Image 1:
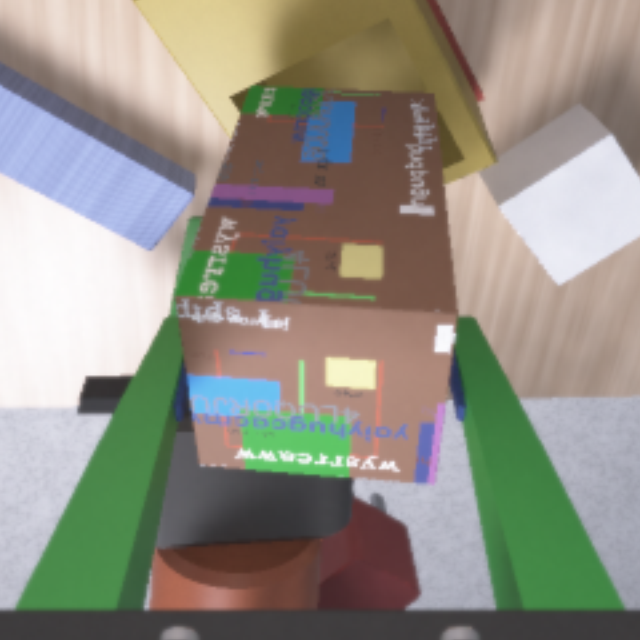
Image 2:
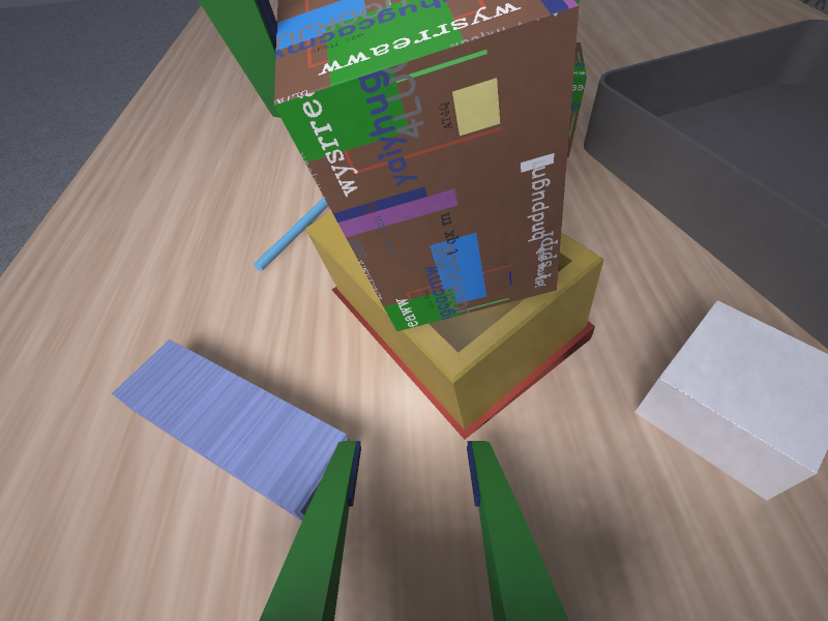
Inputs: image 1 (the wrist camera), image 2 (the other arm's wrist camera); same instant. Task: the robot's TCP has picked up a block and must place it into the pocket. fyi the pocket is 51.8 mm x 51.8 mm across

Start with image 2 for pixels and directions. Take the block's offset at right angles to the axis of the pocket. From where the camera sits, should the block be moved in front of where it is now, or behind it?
behind
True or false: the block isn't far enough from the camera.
True
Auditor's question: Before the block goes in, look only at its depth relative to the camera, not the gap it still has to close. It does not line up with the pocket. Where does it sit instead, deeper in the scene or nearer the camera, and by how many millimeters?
Nearer the camera, 4.8 mm
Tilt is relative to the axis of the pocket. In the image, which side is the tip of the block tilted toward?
Right
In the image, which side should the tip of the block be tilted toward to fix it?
Left
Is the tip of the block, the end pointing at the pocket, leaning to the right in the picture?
Yes
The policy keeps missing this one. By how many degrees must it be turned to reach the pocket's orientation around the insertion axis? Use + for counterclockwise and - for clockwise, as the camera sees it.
29.0°
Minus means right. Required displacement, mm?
-1.9 mm
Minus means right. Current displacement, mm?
1.9 mm
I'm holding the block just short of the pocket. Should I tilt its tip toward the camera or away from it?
Toward the camera.
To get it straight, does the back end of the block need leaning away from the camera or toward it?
Away from the camera
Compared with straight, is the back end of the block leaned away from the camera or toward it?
Toward the camera
